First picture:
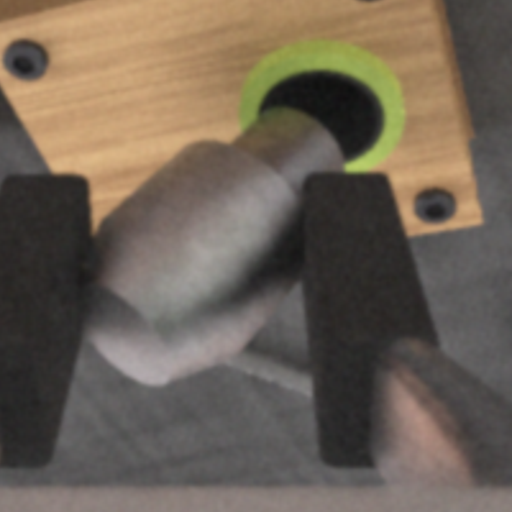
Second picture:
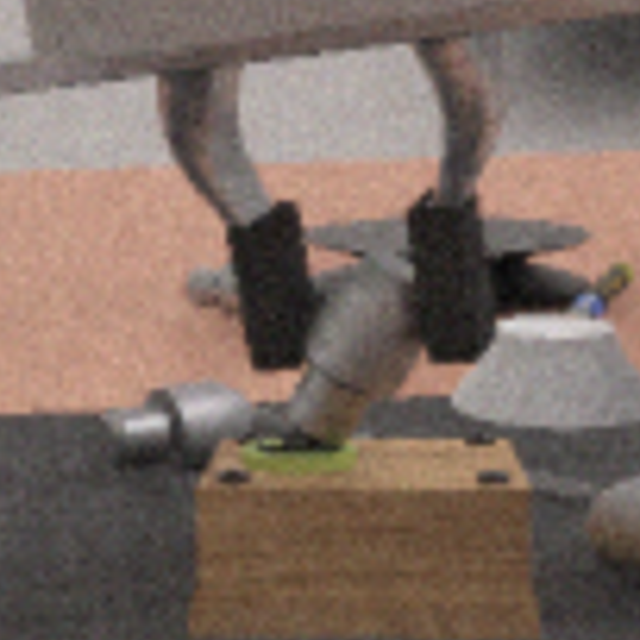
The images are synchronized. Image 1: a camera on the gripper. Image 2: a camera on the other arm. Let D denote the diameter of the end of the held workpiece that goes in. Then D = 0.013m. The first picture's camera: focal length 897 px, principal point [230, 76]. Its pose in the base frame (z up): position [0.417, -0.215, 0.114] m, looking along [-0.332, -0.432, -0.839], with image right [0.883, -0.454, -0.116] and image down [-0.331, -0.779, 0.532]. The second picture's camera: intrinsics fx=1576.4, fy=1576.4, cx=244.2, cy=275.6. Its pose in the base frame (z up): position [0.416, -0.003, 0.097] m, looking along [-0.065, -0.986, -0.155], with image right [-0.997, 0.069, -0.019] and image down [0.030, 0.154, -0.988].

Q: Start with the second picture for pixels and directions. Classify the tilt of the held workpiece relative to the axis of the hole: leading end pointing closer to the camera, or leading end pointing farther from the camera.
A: farther

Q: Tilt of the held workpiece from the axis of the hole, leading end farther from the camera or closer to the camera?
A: farther

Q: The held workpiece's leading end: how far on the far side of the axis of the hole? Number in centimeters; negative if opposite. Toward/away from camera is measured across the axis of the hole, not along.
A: 0.13

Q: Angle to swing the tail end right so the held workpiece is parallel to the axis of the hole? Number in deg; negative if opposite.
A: -28

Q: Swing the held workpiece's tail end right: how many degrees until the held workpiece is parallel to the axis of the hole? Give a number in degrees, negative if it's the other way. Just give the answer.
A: -28
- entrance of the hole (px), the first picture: [320, 120]
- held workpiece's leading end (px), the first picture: [306, 145]
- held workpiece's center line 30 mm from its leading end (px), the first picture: [147, 307]
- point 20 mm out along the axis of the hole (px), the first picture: [319, 243]
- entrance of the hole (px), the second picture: [299, 447]
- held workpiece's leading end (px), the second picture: [311, 432]
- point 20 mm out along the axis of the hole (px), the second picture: [297, 334]
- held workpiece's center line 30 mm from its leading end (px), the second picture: [393, 288]
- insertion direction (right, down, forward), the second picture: [0.01, 1.00, 0.07]
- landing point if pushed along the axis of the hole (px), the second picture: [311, 446]
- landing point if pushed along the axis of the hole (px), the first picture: [307, 131]
